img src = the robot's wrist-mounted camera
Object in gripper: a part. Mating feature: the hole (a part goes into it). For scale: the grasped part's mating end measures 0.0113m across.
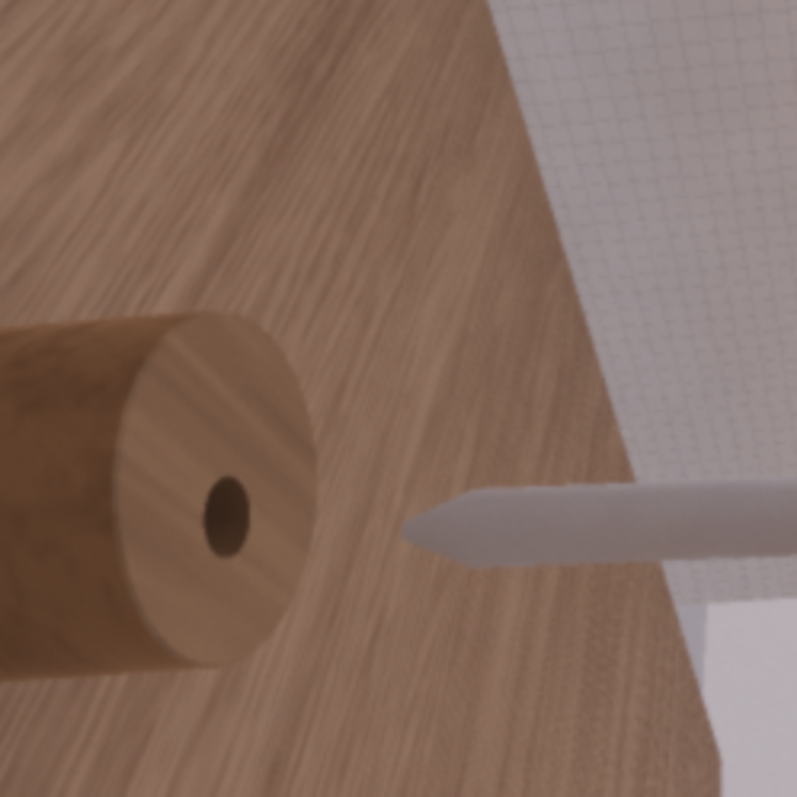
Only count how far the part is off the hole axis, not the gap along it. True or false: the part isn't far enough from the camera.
True
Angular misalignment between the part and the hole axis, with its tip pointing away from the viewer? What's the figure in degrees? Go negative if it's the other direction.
-1
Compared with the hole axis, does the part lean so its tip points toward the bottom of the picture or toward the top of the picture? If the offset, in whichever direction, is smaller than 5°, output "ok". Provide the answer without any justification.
ok
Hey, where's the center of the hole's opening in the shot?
(227, 517)
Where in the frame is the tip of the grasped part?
(405, 531)
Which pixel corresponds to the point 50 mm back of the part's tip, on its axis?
(747, 517)
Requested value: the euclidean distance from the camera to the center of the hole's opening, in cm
19.4 cm
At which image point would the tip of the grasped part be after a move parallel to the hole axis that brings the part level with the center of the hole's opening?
(206, 545)
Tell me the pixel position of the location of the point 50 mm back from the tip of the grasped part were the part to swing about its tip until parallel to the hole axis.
(745, 506)
